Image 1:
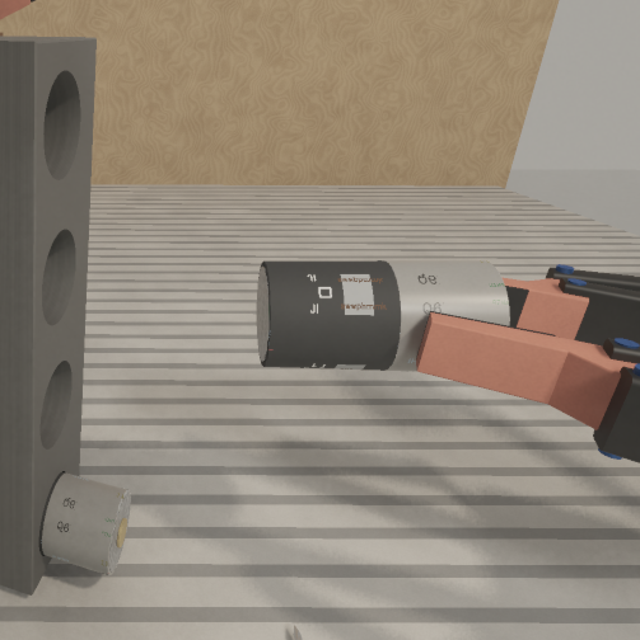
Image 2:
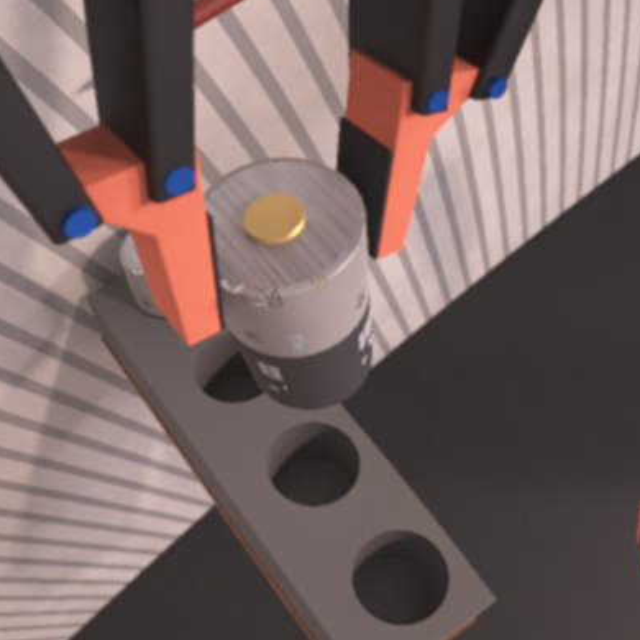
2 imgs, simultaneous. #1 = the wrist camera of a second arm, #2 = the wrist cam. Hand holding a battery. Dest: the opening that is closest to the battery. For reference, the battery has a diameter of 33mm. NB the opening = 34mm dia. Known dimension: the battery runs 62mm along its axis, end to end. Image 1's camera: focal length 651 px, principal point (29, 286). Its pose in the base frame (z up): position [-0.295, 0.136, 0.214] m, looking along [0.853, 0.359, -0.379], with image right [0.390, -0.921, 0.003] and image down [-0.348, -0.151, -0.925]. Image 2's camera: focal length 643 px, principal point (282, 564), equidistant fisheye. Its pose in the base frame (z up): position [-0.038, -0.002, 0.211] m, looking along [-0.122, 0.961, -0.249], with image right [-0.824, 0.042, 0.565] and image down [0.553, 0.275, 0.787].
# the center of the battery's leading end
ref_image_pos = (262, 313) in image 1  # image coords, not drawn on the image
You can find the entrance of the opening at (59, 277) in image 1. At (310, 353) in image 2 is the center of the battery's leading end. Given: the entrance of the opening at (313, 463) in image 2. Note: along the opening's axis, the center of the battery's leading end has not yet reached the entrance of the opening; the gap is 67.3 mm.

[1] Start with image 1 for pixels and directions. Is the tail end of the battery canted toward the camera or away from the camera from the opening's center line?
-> Away
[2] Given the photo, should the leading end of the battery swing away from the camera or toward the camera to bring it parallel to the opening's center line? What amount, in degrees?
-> 8° away
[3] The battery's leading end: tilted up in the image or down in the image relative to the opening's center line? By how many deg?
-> 9° down
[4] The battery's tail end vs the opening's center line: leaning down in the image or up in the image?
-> Up
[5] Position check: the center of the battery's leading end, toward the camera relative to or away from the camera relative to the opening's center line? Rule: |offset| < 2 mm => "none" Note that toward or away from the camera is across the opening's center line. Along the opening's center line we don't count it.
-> none
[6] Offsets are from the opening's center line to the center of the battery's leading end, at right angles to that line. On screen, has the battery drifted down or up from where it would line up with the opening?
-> Down
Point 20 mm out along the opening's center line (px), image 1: (115, 286)
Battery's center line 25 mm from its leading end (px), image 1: (348, 314)
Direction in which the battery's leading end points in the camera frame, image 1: [-0.97, -0.01, 0.22]
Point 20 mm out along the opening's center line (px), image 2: (313, 437)
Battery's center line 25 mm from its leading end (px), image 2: (299, 309)
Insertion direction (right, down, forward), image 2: [0.04, 0.27, 0.96]
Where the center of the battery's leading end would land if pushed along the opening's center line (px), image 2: (311, 459)
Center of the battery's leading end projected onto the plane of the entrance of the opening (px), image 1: (59, 281)
